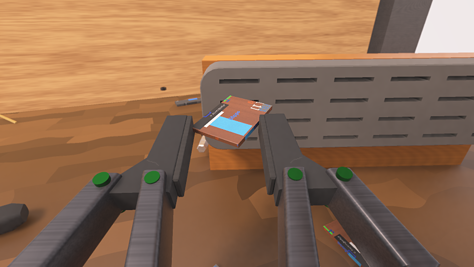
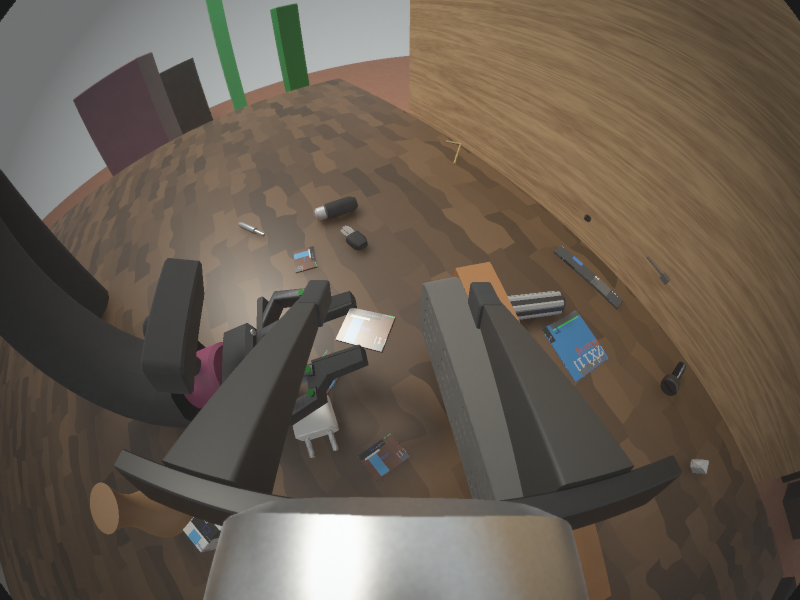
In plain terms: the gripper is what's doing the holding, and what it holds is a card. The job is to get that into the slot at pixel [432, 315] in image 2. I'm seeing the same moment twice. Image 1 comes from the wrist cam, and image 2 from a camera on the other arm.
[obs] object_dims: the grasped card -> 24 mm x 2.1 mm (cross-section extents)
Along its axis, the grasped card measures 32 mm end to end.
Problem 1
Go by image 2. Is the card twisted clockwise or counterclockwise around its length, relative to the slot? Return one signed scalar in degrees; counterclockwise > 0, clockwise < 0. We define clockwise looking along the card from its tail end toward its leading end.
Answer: 0

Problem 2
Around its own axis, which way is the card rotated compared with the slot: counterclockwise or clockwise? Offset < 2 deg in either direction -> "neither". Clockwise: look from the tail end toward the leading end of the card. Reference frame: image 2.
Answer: neither

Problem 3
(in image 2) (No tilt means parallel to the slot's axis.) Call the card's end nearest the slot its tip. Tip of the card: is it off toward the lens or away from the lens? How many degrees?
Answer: Toward the lens, 26°

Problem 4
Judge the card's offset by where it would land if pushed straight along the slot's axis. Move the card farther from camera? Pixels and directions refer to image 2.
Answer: No

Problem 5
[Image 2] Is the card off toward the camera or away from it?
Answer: away

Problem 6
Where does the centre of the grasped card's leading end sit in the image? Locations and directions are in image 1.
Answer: (250, 102)

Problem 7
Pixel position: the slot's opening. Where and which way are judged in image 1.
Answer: (239, 81)

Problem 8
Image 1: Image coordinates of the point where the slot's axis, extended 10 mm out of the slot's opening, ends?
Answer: (240, 85)

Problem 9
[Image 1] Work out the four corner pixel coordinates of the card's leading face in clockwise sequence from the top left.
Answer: (230, 95), (272, 105), (272, 109), (230, 98)

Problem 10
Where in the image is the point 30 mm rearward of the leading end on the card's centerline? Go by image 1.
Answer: (215, 134)

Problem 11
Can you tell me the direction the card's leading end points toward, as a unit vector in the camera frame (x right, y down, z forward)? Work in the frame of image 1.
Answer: [0.52, -0.54, 0.66]

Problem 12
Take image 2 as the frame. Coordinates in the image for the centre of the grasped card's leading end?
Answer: (389, 334)

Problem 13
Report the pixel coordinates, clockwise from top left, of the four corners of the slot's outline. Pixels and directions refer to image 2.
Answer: (426, 297), (438, 331), (437, 333), (426, 299)

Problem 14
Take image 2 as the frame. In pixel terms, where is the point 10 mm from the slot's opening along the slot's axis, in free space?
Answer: (416, 318)

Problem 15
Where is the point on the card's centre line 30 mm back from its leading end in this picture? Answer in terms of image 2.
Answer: (346, 324)

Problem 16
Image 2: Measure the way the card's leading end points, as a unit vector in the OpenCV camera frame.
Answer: [0.93, 0.18, -0.34]

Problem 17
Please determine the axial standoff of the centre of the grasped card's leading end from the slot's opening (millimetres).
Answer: 27.8 mm

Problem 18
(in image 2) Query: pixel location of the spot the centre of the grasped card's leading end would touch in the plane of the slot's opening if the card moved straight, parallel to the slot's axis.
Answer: (433, 324)

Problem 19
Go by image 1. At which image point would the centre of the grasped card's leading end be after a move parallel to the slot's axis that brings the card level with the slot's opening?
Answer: (246, 87)

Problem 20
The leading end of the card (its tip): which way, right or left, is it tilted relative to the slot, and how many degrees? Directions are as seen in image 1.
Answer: Right, 32°
